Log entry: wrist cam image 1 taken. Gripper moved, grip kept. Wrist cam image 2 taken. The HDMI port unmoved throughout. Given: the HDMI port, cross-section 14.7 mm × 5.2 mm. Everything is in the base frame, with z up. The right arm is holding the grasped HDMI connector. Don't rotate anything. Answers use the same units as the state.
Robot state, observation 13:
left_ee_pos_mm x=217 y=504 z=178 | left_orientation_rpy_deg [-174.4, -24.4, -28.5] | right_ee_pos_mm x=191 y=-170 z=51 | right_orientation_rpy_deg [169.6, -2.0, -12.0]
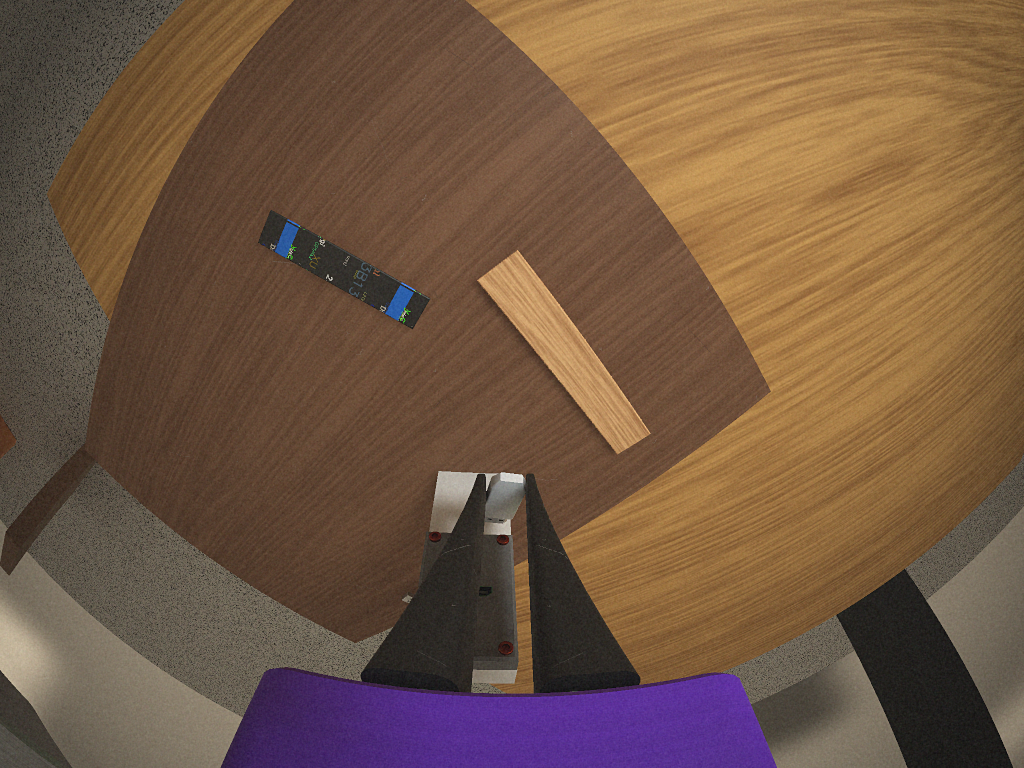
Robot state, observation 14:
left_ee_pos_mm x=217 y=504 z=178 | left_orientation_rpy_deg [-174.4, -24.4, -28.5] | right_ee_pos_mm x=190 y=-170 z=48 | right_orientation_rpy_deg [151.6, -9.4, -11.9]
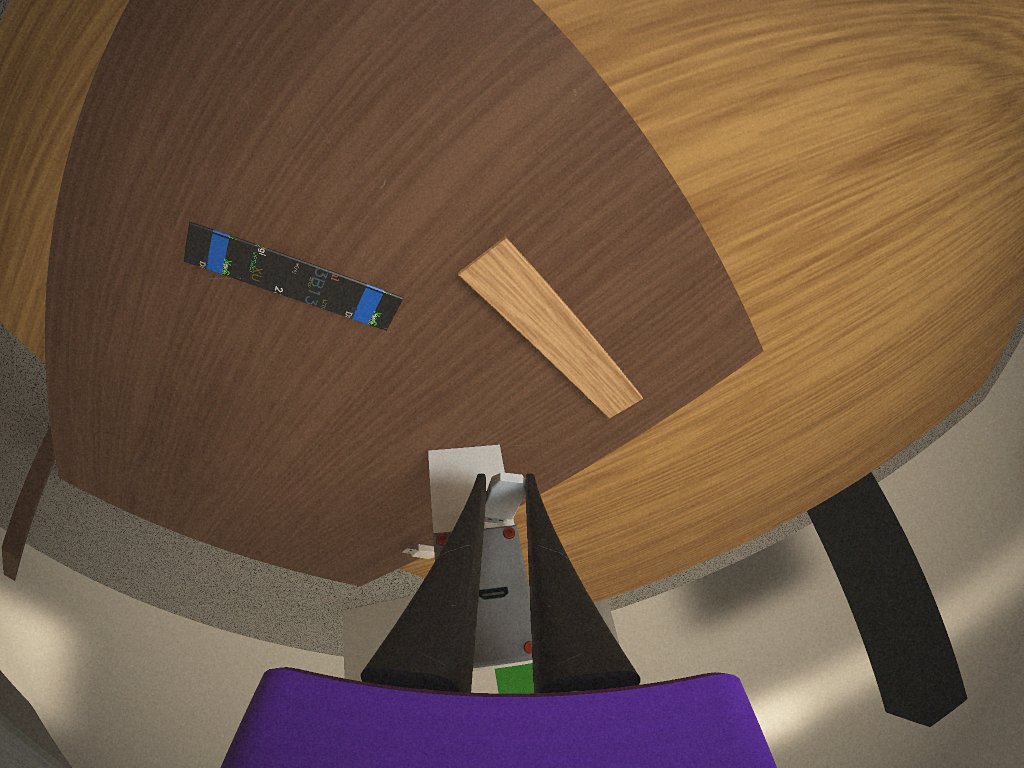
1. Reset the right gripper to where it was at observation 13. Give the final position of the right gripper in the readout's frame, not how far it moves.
x=191 y=-170 z=51
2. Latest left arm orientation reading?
[-174.4, -24.4, -28.5]
